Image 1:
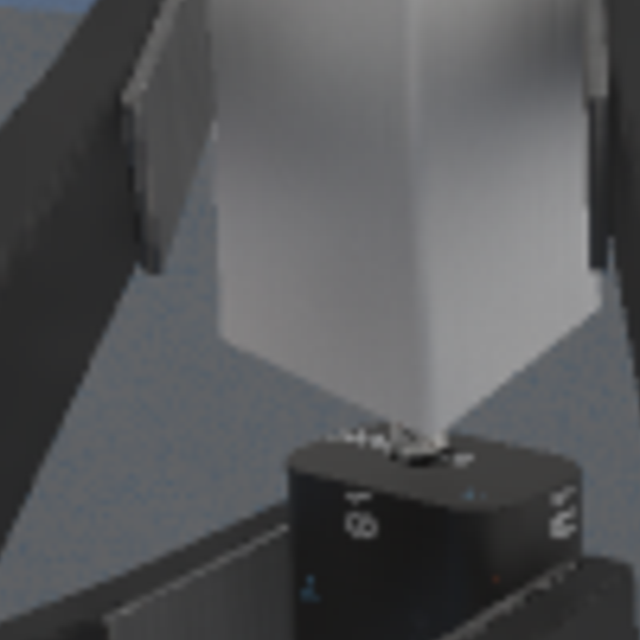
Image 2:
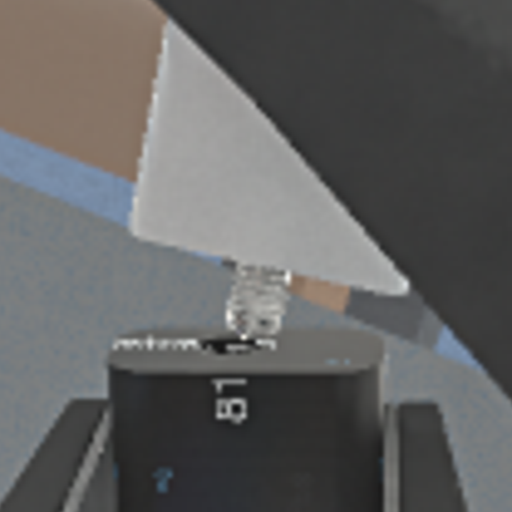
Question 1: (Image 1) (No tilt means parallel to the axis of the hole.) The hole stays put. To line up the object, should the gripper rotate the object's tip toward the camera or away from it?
Rotate the tip 21° toward the camera.
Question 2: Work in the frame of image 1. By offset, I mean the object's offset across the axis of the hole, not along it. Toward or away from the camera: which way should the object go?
Away from the camera
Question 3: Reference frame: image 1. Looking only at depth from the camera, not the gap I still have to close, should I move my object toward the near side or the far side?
Toward the far side.
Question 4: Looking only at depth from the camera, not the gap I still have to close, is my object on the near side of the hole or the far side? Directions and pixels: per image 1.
It's on the near side.
